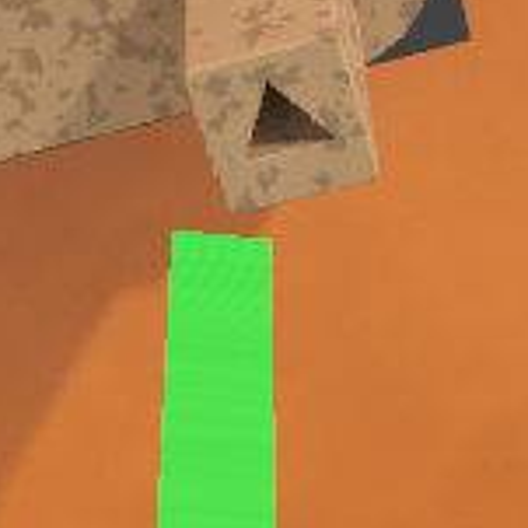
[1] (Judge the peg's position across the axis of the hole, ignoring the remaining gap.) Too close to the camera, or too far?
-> Too far.
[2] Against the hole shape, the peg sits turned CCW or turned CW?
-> CCW
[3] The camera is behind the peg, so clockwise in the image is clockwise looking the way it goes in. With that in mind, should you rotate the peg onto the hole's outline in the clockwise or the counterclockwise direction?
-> Rotate it in the clockwise direction.
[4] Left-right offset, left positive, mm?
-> 6 mm
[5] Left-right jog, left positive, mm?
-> -6 mm
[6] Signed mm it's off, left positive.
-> 6 mm
